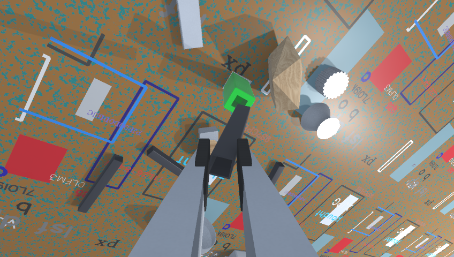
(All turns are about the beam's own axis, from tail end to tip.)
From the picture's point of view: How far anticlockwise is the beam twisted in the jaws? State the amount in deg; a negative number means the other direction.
-10

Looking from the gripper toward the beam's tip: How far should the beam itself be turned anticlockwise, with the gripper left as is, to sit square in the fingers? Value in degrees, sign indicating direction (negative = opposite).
10
